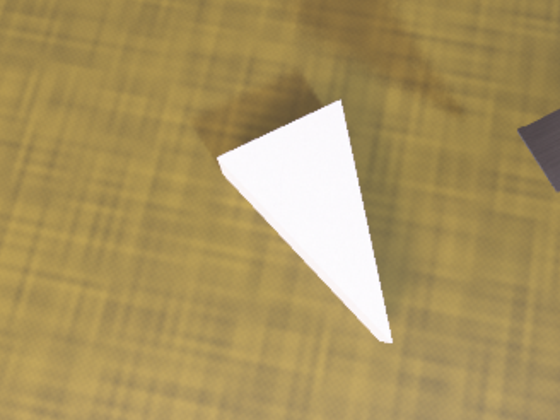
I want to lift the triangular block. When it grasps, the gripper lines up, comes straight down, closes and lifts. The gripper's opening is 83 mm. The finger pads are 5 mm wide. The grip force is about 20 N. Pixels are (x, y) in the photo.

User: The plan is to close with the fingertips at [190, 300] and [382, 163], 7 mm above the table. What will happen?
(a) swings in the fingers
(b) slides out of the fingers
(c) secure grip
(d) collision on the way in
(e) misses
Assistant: c
